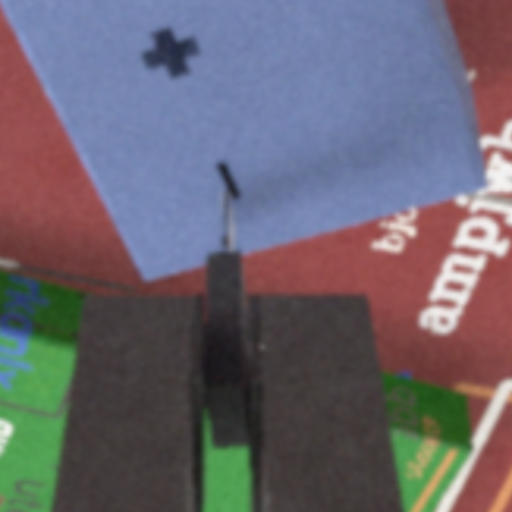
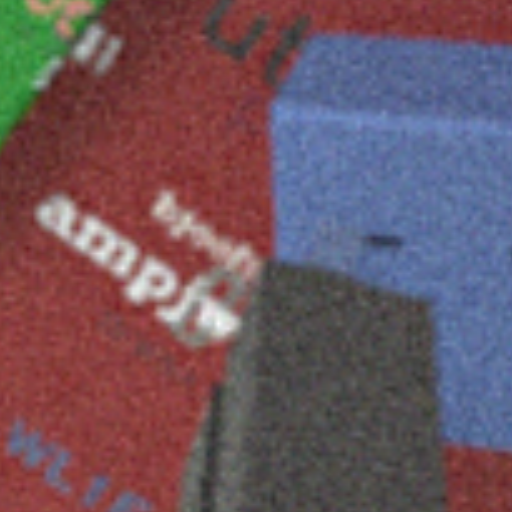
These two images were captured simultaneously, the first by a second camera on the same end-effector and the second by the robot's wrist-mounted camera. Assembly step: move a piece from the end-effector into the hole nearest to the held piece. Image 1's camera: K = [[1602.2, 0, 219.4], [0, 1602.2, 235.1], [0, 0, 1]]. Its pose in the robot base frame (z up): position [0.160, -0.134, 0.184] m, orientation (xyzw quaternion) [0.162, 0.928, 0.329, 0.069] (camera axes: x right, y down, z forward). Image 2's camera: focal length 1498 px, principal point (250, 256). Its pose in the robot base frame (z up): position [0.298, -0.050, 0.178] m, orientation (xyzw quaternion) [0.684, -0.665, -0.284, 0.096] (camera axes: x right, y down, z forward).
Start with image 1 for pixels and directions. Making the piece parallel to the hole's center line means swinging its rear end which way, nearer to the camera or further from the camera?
further

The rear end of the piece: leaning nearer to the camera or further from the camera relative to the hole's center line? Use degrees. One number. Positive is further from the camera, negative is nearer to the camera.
-3

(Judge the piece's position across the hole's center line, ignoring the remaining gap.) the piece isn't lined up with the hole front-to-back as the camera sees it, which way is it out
back, away from the camera

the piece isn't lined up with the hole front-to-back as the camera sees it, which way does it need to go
forward, toward the camera

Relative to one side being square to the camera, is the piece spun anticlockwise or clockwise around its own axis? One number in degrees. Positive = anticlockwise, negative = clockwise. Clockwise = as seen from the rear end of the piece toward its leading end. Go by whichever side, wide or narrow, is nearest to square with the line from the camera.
+6

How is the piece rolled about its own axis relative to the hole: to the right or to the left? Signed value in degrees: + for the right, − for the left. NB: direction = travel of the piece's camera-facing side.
+15
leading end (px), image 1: (227, 208)
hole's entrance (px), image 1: (228, 180)
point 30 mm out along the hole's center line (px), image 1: (223, 344)
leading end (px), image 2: (343, 228)
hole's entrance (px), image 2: (376, 241)
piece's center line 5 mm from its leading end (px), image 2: (336, 250)
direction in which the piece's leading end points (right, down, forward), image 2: [0.22, -0.54, 0.81]
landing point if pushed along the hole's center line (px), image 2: (343, 226)
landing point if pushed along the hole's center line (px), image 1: (228, 207)
